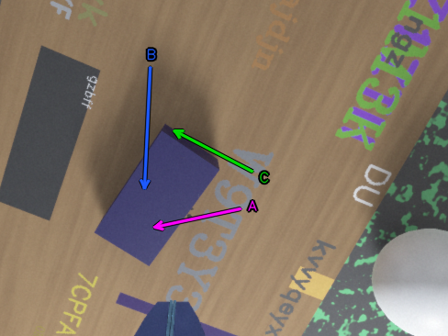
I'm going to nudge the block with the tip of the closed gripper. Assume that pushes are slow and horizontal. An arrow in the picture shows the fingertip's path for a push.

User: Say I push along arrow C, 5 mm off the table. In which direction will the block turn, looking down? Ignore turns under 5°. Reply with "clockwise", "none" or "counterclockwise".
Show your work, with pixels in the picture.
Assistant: The push goes from (252, 171) to (174, 130).
In the picture, it goes mostly left.
The center of mass is at (157, 195). Projected to the push's height, it's at (158, 191).
The push's line passes above the center of mass.
Pushing left, above the center of mass, turns it counterclockwise.
Answer: counterclockwise
